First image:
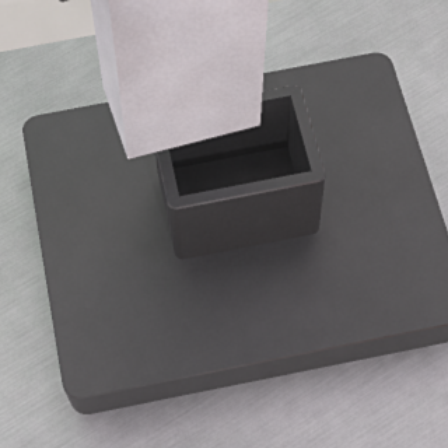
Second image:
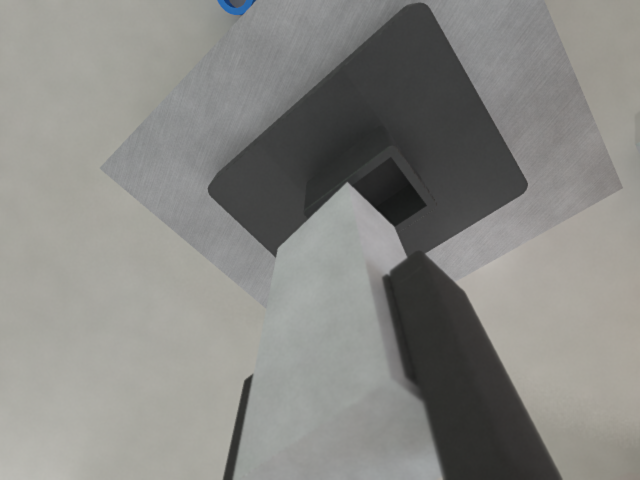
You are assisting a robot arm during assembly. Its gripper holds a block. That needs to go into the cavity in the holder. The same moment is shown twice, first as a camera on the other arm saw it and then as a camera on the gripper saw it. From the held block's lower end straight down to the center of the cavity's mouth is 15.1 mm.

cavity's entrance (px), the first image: (236, 145)
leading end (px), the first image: (180, 105)
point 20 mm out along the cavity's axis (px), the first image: (234, 102)
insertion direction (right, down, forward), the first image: [0.03, 0.37, 0.93]
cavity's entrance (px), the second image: (369, 209)
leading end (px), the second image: (335, 237)
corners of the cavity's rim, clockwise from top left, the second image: (313, 213), (390, 156), (427, 205), (351, 255)
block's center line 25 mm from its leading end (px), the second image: (338, 273)
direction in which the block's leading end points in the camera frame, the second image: [-0.01, -0.47, 0.88]
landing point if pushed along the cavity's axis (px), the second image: (334, 219)
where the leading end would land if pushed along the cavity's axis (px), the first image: (184, 137)
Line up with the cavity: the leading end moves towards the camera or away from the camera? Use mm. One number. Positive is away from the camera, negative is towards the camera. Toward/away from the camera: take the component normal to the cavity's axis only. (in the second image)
-1.9
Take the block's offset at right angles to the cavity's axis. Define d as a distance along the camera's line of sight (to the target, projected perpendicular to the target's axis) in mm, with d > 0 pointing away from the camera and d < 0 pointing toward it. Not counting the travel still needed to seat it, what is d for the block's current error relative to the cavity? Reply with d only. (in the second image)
1.9
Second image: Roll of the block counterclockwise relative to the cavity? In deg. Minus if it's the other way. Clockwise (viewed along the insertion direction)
6
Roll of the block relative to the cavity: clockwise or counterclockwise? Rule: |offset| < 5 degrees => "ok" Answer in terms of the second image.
counterclockwise
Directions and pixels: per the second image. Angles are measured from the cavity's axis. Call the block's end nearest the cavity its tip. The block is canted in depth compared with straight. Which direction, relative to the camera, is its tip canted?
Away from the camera
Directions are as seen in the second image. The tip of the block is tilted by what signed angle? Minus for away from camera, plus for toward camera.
-3°
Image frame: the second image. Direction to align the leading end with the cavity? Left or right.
right
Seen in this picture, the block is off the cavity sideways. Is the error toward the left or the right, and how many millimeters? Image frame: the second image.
Toward the left, 15.3 mm
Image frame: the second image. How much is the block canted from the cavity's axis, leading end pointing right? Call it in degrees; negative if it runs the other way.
-1
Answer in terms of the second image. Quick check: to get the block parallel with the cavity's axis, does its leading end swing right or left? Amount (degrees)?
1 degree right
